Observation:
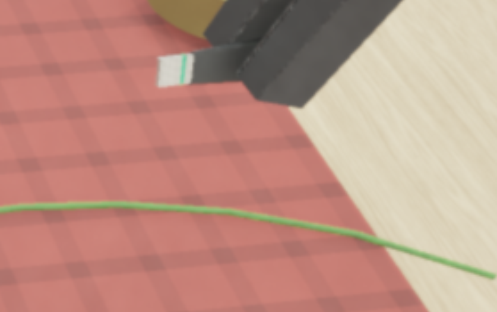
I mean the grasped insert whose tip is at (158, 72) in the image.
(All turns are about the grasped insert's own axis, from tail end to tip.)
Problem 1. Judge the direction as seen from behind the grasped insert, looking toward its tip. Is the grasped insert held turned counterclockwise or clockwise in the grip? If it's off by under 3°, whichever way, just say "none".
Clockwise
